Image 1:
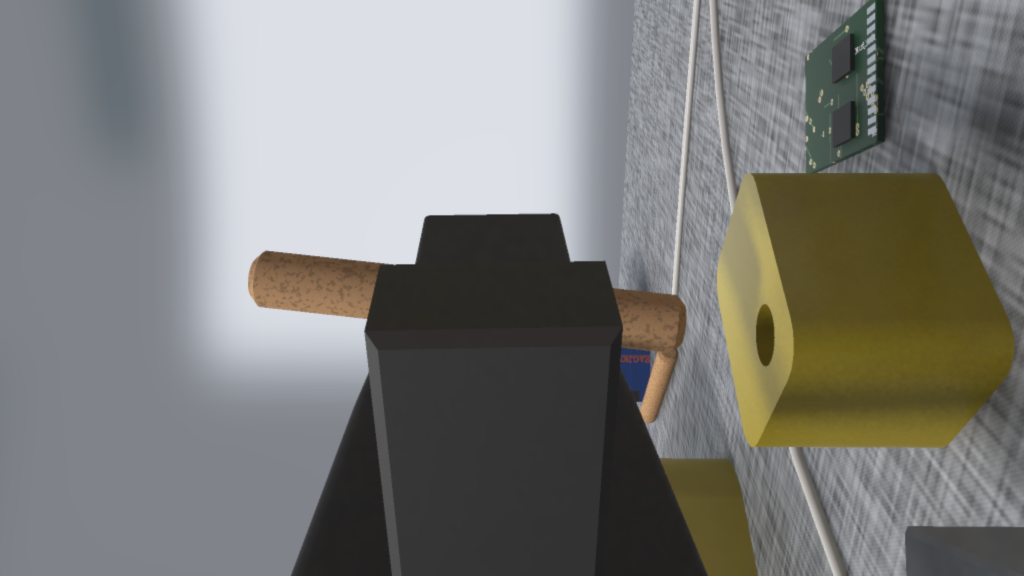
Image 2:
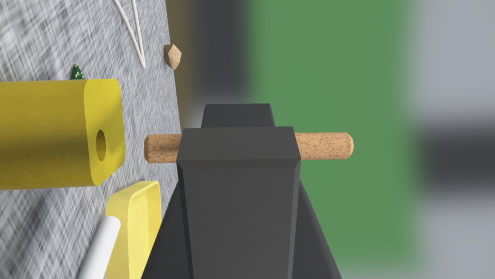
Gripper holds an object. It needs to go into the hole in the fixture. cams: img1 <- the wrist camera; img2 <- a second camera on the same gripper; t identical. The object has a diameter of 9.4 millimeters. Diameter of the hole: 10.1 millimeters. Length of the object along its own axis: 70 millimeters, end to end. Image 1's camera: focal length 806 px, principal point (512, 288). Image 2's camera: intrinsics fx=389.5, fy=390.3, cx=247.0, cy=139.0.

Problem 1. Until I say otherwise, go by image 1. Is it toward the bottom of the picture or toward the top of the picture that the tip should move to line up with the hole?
Down

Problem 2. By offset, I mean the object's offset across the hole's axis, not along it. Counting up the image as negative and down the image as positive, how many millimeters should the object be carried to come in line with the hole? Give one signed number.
+1.6 mm

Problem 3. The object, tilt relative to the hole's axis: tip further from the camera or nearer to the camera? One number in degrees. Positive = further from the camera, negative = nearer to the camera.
-1

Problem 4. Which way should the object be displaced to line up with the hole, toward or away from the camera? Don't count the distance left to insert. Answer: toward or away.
away

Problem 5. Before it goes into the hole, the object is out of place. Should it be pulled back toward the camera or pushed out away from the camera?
Pushed out

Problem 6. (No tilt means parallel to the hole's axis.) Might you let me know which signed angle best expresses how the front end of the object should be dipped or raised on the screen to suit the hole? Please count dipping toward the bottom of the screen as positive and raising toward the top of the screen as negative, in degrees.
-6°

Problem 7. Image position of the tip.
(682, 325)

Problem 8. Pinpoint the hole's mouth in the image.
(764, 335)

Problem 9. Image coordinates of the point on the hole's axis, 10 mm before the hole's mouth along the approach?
(702, 335)

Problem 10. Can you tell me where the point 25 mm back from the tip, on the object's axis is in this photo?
(527, 307)

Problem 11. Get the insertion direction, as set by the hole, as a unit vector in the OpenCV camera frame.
[1.00, 0.00, -0.01]

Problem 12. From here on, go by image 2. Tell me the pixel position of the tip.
(144, 148)

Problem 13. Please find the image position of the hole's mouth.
(101, 145)

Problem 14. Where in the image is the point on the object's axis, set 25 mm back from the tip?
(222, 147)

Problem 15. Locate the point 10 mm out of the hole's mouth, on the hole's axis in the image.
(133, 144)

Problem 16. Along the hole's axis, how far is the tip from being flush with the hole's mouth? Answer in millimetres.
13.5 mm

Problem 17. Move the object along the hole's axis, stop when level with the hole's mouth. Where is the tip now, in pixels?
(102, 150)

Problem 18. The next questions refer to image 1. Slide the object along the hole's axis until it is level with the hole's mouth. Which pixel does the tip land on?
(766, 325)

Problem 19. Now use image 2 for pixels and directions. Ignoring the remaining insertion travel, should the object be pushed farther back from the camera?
No.

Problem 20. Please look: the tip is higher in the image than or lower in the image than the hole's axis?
Lower
